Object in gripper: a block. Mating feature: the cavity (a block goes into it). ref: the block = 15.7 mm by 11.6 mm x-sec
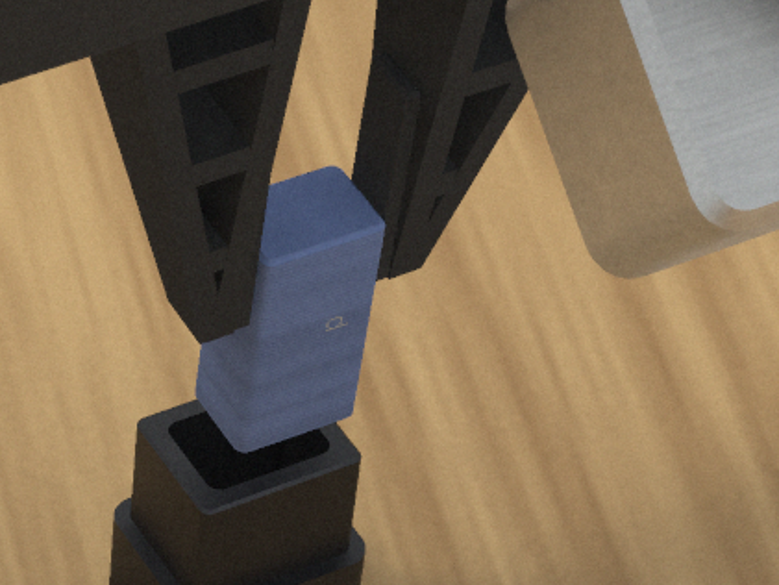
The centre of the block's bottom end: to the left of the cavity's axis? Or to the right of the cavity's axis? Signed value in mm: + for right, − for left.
2.4

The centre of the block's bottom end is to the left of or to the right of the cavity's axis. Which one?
Right

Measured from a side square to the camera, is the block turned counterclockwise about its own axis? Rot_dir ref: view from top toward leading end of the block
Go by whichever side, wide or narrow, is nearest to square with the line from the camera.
Yes

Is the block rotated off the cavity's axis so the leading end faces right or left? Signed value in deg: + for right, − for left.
-2

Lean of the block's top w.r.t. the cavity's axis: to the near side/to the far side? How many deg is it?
Near side, 1°

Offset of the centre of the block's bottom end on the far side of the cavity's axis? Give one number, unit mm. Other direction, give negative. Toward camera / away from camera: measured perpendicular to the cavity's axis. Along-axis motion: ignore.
-1.4

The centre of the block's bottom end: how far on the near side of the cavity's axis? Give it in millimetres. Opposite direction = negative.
1.4

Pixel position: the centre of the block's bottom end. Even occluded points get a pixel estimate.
(273, 405)

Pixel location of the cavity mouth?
(248, 437)

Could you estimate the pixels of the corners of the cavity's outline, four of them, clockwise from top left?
(163, 426), (283, 383), (335, 449), (213, 493)

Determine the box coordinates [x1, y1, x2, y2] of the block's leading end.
[197, 358, 349, 454]

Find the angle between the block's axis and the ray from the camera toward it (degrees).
45°

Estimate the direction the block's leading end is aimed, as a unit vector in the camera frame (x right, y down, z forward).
[-0.02, 0.64, 0.77]

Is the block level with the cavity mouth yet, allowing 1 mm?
No

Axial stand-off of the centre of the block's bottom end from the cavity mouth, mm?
7.0 mm

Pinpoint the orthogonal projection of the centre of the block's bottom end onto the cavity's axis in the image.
(253, 395)

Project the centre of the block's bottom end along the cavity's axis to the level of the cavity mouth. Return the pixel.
(268, 448)
